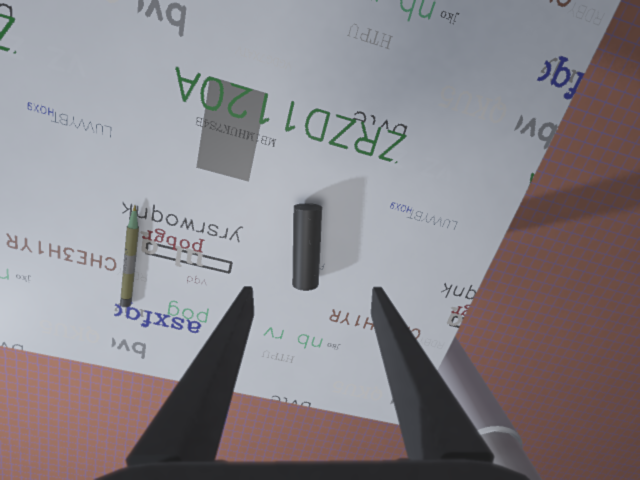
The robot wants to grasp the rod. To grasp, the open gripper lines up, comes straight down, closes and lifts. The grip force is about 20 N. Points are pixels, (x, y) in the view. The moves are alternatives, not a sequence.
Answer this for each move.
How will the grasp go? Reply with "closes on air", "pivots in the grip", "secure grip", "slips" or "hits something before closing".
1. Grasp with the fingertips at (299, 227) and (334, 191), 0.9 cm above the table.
hits something before closing
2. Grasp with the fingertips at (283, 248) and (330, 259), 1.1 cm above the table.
secure grip
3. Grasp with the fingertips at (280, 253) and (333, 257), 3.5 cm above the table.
closes on air
